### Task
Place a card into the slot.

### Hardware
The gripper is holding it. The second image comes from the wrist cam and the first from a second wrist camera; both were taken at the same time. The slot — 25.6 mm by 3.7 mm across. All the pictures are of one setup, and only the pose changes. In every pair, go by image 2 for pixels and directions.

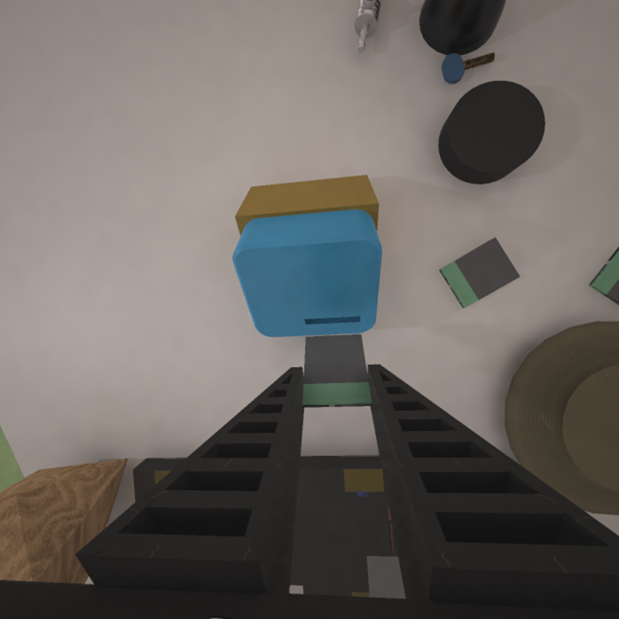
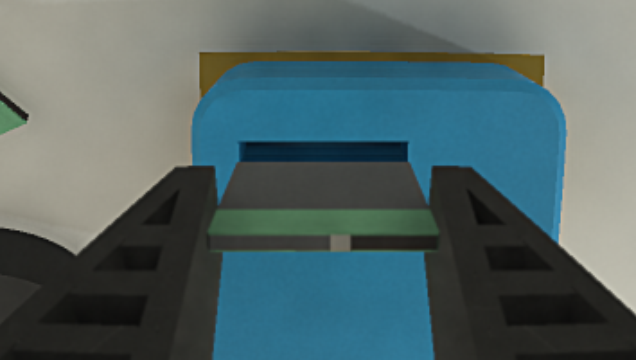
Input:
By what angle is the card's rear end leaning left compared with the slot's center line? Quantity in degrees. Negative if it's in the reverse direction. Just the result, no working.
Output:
0.0

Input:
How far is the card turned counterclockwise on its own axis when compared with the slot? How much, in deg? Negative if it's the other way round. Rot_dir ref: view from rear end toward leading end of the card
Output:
0.0

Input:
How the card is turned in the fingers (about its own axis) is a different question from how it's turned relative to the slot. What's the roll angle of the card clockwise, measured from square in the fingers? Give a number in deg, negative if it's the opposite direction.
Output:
0.0

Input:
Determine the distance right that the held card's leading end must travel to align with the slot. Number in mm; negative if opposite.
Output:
0.0
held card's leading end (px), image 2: [323, 168]
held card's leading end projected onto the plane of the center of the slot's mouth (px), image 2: [323, 153]

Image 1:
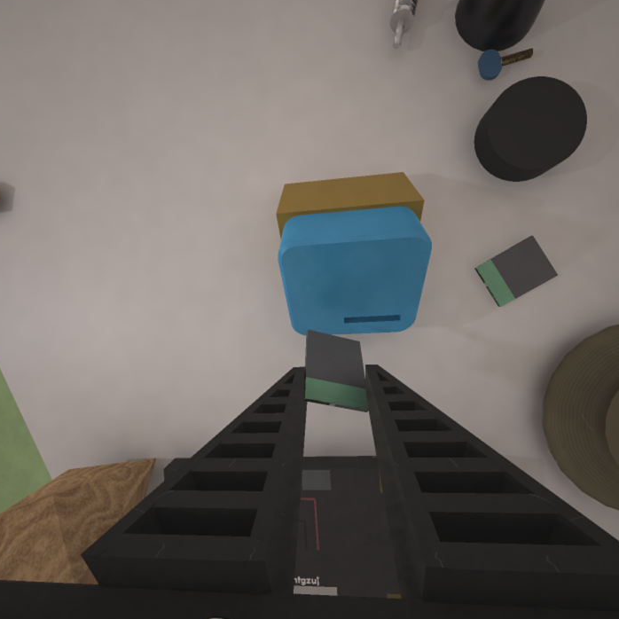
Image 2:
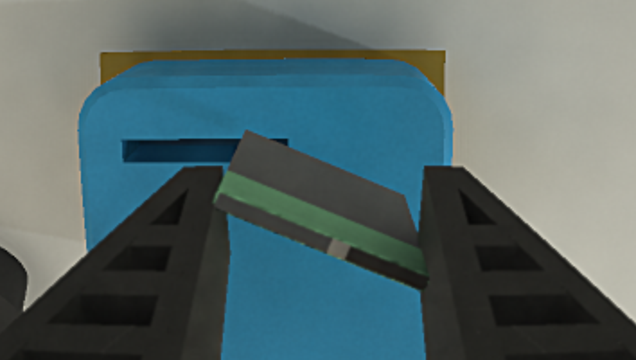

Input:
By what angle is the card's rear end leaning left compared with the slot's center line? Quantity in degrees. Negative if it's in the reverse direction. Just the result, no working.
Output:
0.1

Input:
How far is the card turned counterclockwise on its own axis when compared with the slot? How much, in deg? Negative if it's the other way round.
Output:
-23.1

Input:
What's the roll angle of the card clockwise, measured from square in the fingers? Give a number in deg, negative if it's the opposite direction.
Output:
23.1

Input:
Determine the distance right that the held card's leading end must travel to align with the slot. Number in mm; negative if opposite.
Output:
-18.0
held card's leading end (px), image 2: [323, 168]
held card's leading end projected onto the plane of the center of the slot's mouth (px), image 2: [322, 152]

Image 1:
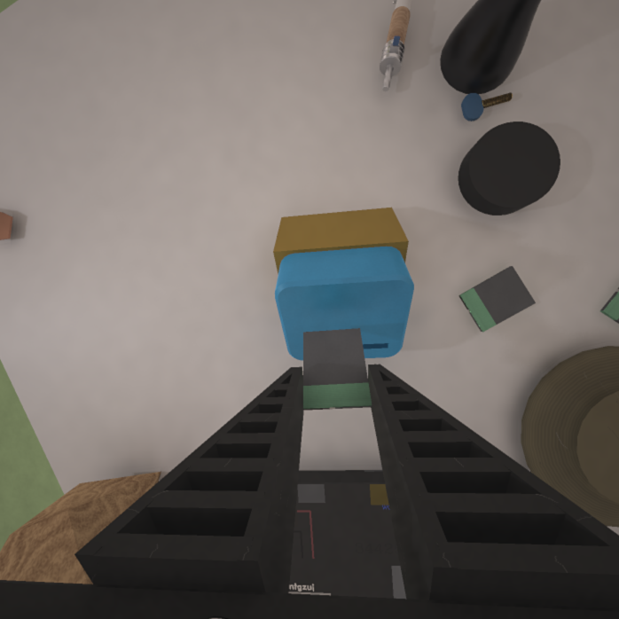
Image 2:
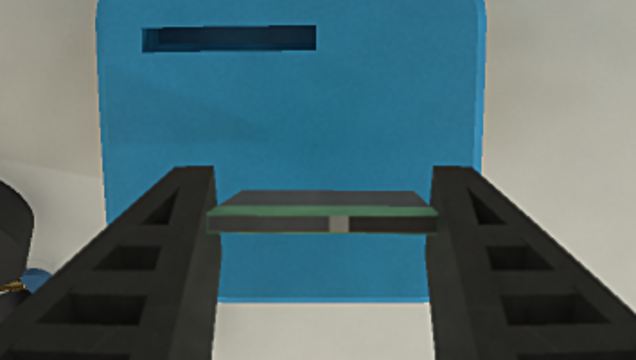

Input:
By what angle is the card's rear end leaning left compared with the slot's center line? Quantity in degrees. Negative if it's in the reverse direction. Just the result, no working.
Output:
1.4

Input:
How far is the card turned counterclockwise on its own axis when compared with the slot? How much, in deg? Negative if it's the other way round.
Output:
0.0

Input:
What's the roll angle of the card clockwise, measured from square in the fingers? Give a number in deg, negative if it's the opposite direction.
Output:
0.1

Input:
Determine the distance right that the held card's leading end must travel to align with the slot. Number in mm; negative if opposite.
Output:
-14.5
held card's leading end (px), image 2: [328, 197]
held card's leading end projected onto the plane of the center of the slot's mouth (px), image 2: [327, 182]

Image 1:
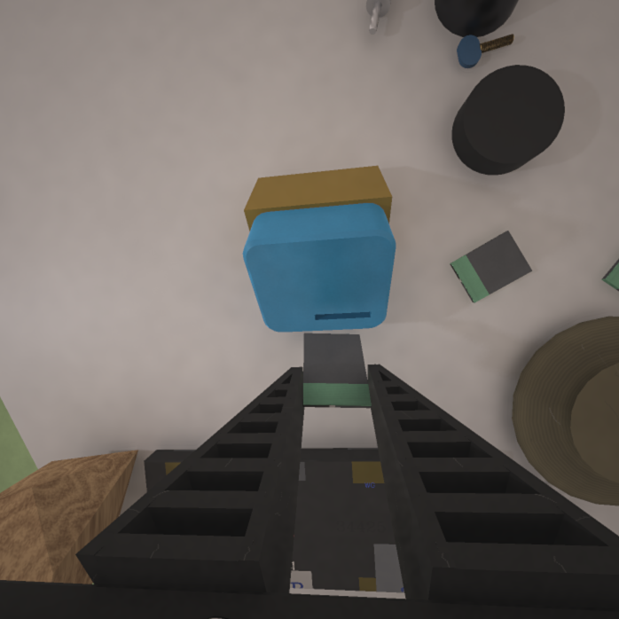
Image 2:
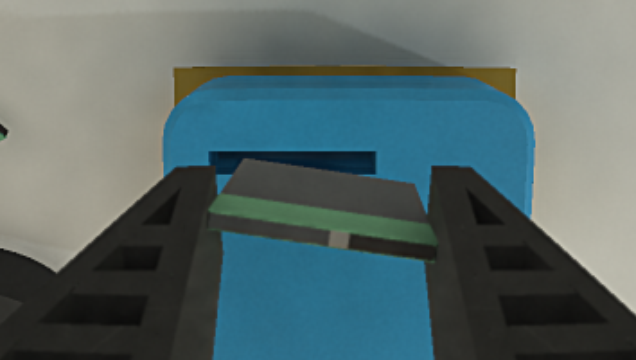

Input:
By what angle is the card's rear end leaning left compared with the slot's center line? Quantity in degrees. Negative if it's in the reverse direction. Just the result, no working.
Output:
1.8

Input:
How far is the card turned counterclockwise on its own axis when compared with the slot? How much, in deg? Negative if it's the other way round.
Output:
-8.3

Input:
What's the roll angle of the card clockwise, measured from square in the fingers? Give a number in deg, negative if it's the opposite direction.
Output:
8.3

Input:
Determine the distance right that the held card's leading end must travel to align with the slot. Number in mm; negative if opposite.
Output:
-5.3
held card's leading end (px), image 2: [328, 177]
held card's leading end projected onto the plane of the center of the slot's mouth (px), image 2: [327, 162]

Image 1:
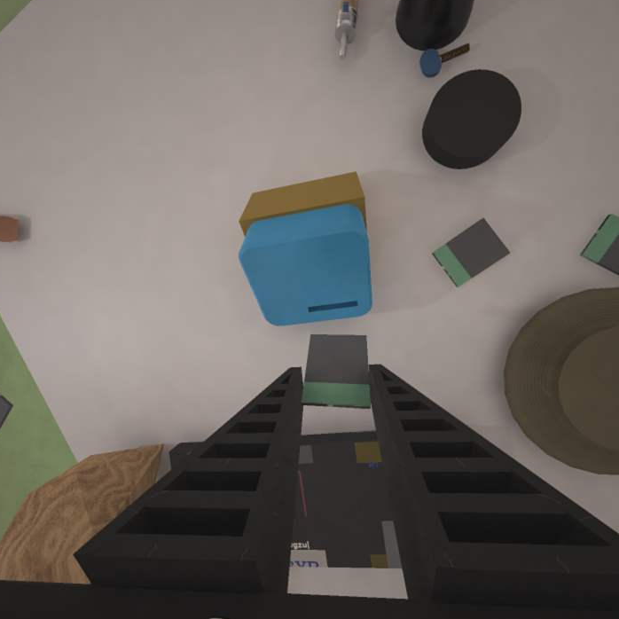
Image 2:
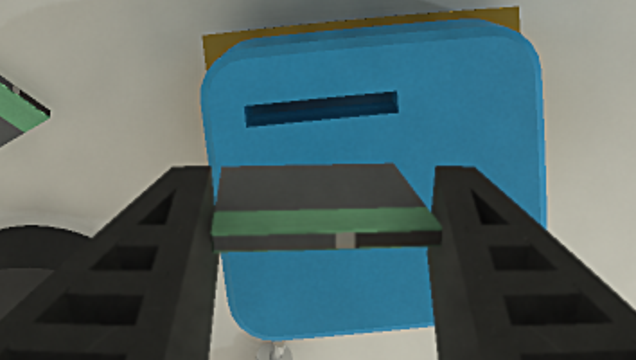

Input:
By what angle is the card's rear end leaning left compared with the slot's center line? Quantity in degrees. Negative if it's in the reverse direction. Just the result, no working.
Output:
-4.8

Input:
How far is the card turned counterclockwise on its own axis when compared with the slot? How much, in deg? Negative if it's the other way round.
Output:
-5.6

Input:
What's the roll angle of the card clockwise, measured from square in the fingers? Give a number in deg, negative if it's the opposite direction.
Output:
0.0

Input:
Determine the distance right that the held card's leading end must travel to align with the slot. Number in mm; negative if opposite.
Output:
1.8
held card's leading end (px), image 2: [308, 171]
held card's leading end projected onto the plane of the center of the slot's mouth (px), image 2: [310, 137]

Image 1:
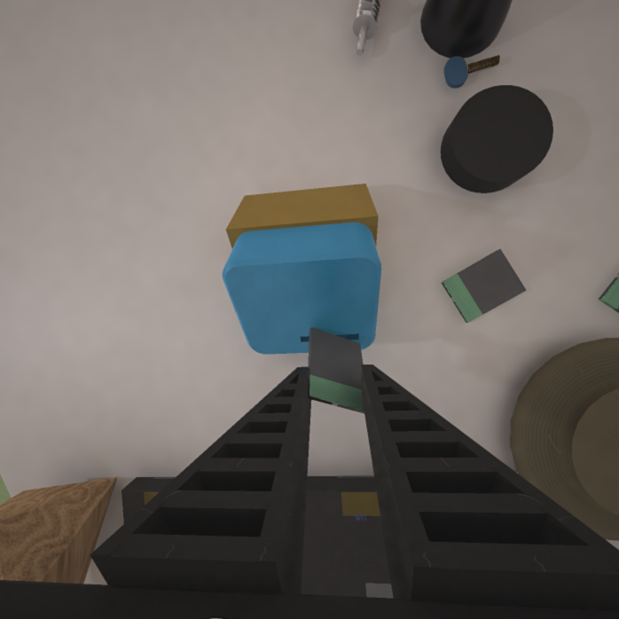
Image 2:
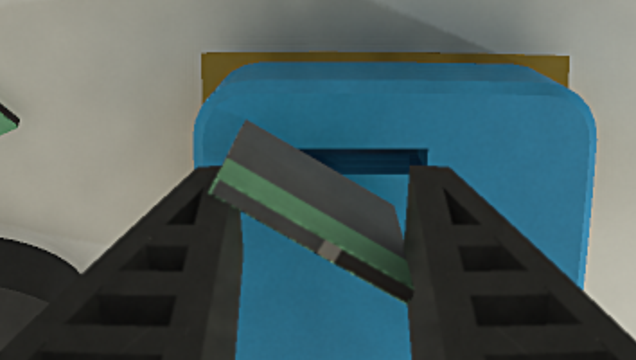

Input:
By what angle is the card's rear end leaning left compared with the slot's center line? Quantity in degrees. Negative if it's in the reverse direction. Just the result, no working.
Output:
0.0

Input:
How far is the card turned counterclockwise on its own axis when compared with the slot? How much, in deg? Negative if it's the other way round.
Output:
-30.9

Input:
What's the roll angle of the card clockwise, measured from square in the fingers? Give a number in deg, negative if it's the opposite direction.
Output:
30.9

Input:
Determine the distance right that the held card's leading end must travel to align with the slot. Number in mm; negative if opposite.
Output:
2.7
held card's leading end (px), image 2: [317, 168]
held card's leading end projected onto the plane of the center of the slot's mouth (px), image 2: [317, 168]
